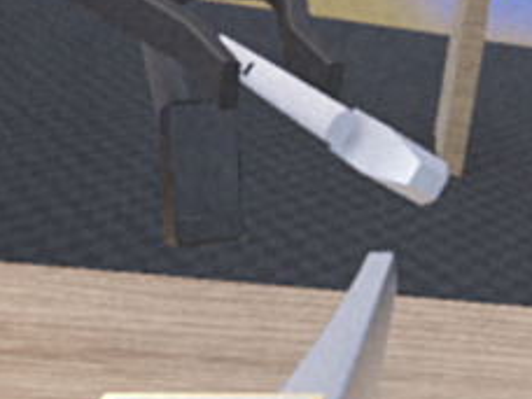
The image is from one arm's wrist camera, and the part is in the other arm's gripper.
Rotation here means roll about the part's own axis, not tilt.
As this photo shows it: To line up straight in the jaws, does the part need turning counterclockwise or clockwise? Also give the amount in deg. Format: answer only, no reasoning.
counterclockwise, 30°

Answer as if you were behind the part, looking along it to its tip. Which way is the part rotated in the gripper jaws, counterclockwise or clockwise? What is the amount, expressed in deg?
counterclockwise, 30°
